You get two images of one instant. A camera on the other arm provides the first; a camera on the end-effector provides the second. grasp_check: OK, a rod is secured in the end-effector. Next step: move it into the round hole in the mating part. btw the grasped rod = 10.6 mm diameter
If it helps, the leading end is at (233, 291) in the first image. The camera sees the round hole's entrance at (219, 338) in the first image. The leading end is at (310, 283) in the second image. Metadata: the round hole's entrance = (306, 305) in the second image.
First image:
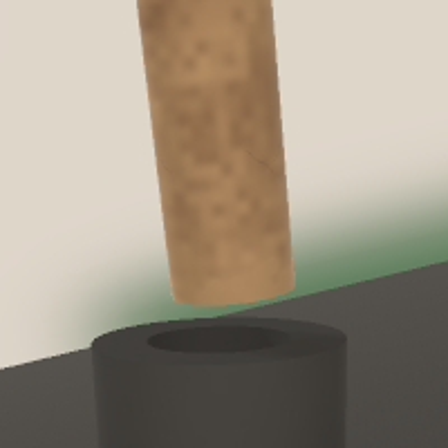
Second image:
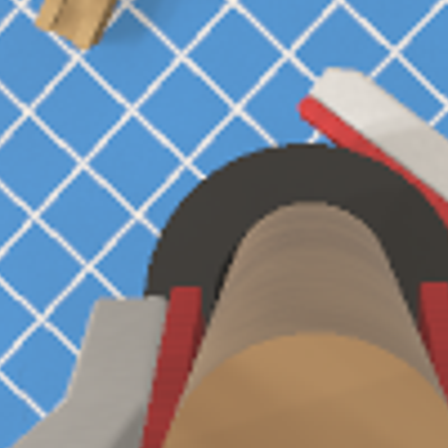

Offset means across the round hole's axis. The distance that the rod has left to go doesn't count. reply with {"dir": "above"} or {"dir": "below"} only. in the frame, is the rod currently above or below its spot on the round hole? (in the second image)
{"dir": "above"}

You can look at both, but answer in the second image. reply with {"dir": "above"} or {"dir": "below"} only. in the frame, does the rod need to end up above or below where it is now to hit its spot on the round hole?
{"dir": "below"}

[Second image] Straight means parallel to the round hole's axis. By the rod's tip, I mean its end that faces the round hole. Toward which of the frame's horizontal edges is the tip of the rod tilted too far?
Toward the top edge

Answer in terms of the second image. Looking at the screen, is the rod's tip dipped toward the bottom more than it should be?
No

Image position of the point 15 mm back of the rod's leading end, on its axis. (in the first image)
(215, 106)

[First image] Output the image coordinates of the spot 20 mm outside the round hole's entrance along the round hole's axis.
(211, 91)

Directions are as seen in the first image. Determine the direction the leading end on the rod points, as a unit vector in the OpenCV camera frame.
[0.10, 0.91, 0.39]

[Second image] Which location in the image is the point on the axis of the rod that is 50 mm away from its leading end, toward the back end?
(312, 379)

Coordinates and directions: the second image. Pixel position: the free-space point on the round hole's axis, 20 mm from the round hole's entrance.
(306, 307)

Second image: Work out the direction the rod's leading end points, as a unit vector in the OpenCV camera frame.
[-0.04, -0.16, 0.99]

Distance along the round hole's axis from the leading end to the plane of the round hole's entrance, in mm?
3.9 mm

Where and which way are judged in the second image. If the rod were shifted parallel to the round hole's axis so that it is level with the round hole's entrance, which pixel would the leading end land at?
(310, 283)

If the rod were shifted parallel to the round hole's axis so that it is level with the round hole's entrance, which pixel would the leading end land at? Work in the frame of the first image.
(234, 336)

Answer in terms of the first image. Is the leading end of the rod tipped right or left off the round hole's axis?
Right

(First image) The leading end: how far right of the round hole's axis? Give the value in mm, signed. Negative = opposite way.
1.4

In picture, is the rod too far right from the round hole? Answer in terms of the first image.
Yes
